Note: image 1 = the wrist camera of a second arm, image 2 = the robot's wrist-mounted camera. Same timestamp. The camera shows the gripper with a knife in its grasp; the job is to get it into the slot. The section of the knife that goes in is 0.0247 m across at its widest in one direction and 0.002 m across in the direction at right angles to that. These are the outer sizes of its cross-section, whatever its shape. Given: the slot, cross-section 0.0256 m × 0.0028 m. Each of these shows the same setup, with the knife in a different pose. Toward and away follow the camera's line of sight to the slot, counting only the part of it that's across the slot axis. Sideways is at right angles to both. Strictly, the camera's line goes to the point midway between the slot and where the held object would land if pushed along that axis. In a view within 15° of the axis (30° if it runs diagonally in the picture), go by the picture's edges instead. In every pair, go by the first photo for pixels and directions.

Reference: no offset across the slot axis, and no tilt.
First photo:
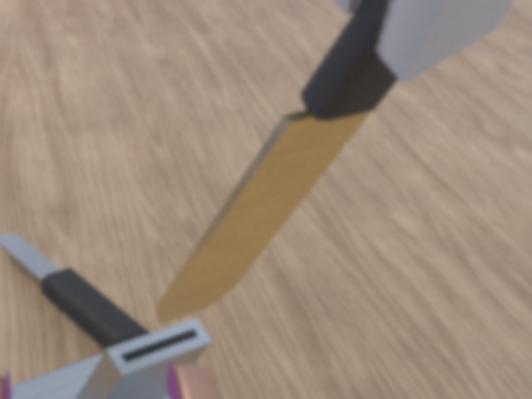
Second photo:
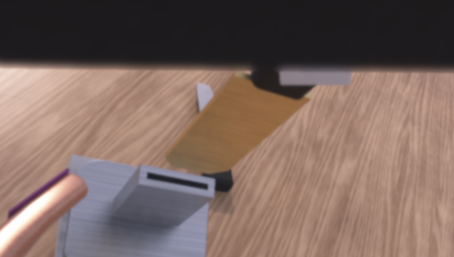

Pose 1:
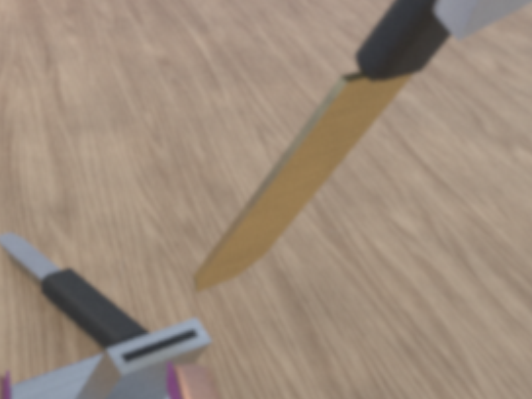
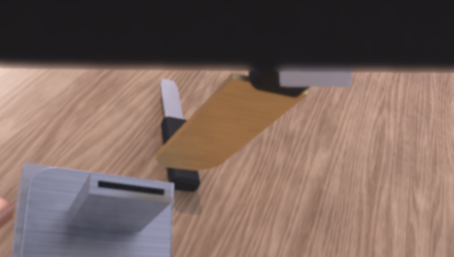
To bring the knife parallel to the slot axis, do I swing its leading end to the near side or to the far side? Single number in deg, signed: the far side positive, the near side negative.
2

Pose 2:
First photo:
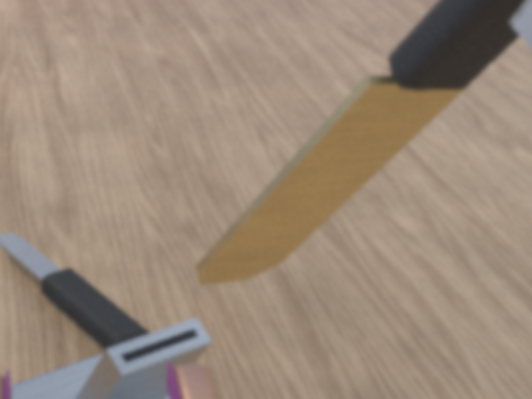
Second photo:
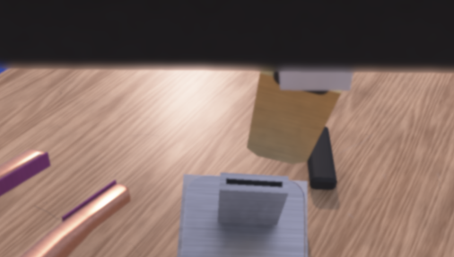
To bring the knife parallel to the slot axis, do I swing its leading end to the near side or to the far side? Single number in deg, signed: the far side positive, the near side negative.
-3

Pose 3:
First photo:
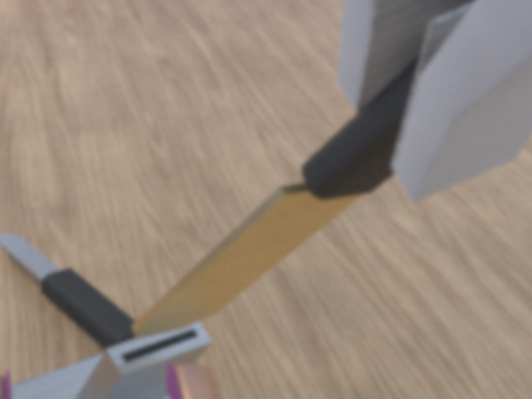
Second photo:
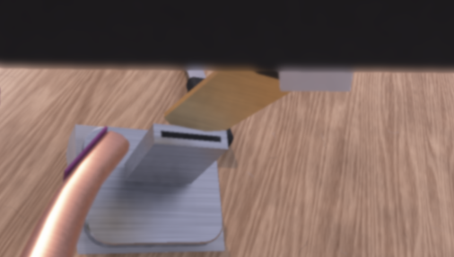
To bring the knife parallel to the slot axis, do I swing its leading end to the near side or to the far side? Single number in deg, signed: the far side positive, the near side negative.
-4

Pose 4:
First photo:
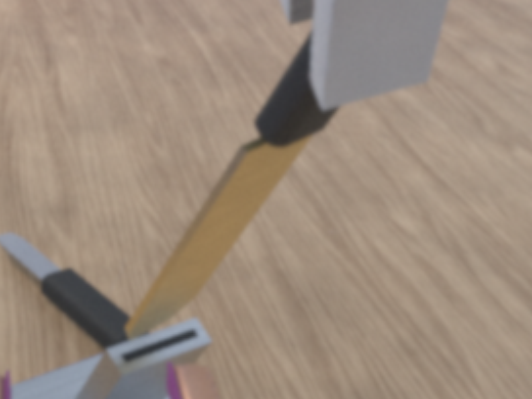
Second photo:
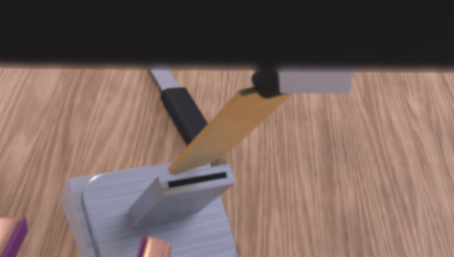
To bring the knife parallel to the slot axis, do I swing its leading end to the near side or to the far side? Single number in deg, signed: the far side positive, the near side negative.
0

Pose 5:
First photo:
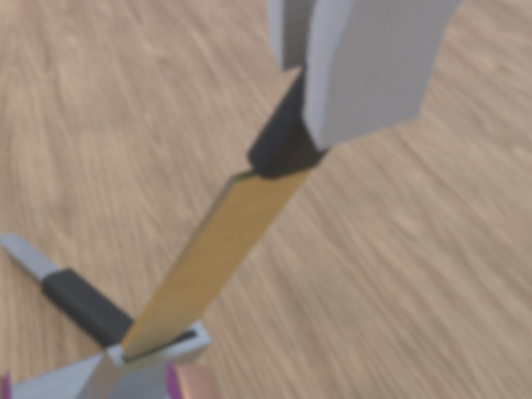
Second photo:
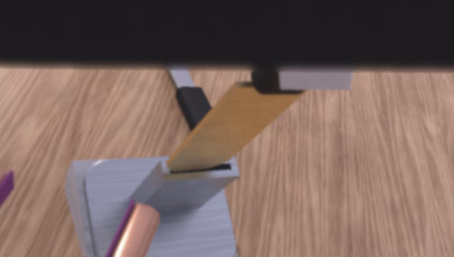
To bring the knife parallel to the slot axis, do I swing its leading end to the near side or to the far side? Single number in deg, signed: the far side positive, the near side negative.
0
